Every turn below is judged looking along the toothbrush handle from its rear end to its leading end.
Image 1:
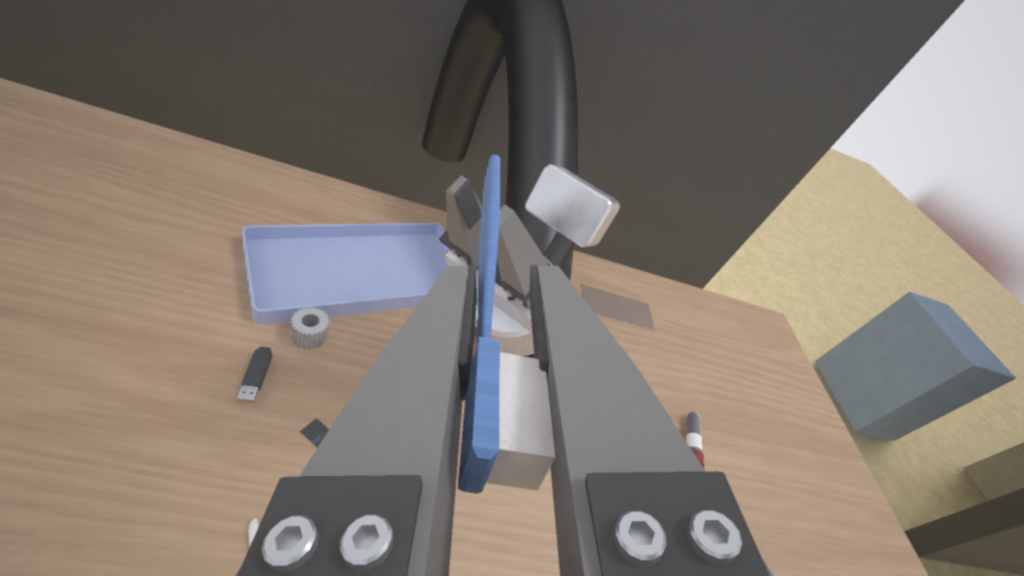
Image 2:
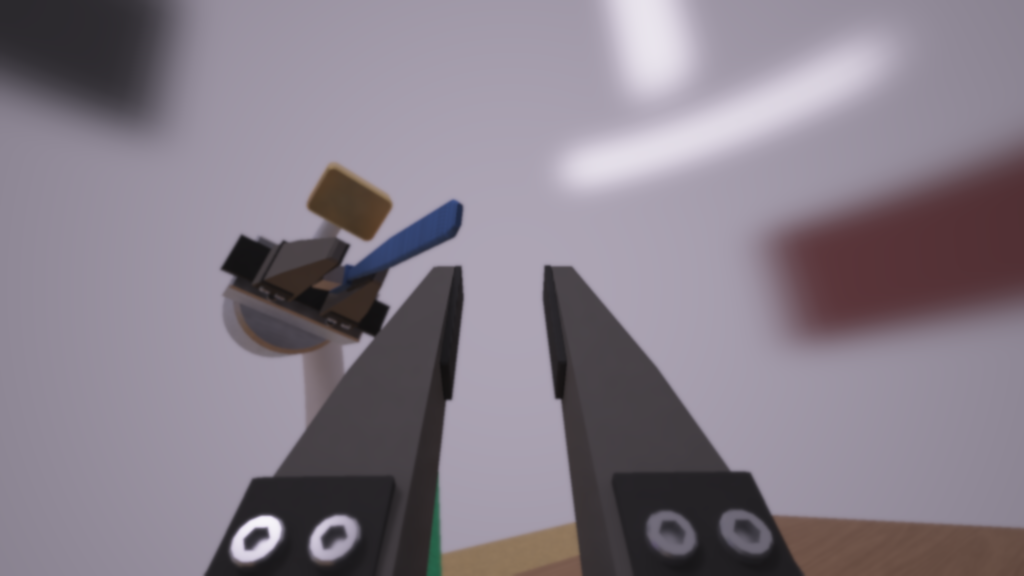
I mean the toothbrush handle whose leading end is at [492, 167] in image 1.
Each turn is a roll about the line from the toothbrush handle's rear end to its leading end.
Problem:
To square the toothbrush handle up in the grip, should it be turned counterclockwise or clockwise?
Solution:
counterclockwise
